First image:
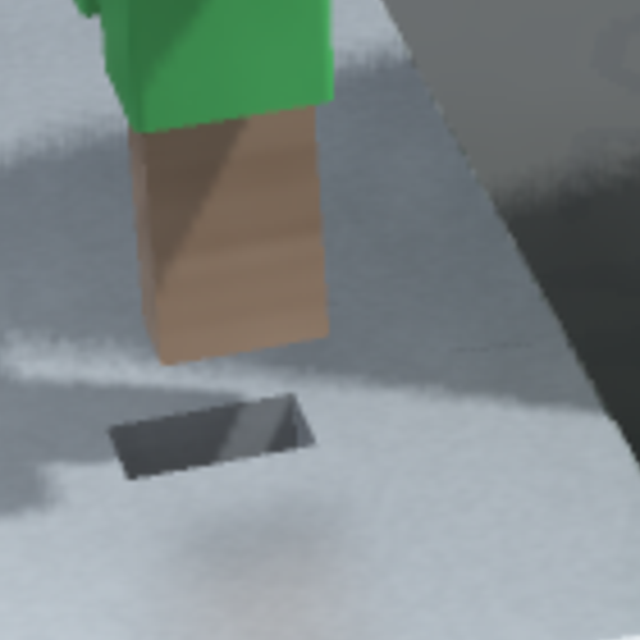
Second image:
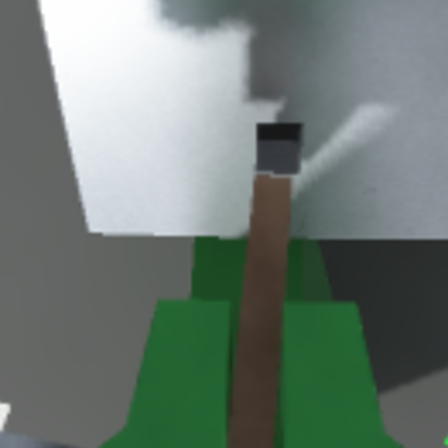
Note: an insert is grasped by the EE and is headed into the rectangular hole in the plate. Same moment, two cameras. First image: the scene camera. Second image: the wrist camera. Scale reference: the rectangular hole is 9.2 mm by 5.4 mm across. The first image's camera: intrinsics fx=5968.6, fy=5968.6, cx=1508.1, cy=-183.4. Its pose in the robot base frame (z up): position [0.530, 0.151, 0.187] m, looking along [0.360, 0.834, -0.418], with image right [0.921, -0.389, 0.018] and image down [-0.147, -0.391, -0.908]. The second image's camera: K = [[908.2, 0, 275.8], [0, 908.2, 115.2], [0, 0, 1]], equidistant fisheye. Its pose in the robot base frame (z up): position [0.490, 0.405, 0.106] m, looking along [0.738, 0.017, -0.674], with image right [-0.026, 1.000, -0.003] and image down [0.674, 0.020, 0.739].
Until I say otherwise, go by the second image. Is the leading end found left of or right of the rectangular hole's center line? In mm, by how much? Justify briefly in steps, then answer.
Leading end at [272, 197], rectangular hole at [278, 149]
Gap along the axis ≈ 6.0 mm
Pushed straight in, it lands at [273, 157]
Its miss has a component of 5.7 px left
Scale that way ≈ 8.43 px/mm
Offset = 5.7 / 8.43 = 0.7 mm
Answer: left, 0.7 mm
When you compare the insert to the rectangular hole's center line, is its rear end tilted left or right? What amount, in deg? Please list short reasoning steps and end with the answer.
Leading end at [272, 197]
30 mm back along its center line: [251, 441]
If it were straight, that would be at [271, 442]
The difference has a component of 19.0 px left
At about 10.35 px/mm, that's 19.0 / 10.35 = 1.8 mm
Its rear end leans asin(1.8 / 30) = 3° that way, so its leading end points right
Answer: left, 3°
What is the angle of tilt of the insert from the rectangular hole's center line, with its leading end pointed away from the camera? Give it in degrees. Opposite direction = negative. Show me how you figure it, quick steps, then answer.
If it were straight, the insert would be seen about 53° from end-on
It's seen about 53° from end-on
Its rear end leans 53 - 53 = 0°
Answer: 0
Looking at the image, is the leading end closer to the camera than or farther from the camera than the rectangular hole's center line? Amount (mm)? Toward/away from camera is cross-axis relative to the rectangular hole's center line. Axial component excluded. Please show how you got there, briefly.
The second image: leading end at [272, 197], rectangular hole at [278, 149]
The first image: leading end at [236, 328], rectangular hole at [211, 436]
Let g be the gap along the axis, d the offset away from the second image's camera, and s the offset to the right in the second image
s ≈ -0.7 mm
In the second image it looks 5.6 mm out along the axis: 0.76 g + 0.65 d = 5.6
In the first image it looks 1.6 mm across the axis (right is positive): 0.98 d - 0.18 s = 1.6
Solving: g = 6.1 mm, d = 1.5 mm
Answer: farther, 1.5 mm
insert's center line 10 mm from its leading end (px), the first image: [223, 152]
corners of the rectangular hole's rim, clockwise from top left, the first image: [105, 427], [293, 392], [317, 445], [127, 480]
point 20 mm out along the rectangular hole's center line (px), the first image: [180, 71]
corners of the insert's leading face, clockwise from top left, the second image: [254, 174], [292, 176], [289, 219], [253, 217]
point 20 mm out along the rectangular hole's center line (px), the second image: [278, 294]
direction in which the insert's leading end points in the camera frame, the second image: [0.06, -0.73, 0.68]
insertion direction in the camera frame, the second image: [0.00, -0.74, 0.67]
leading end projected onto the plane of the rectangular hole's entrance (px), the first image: [244, 436]
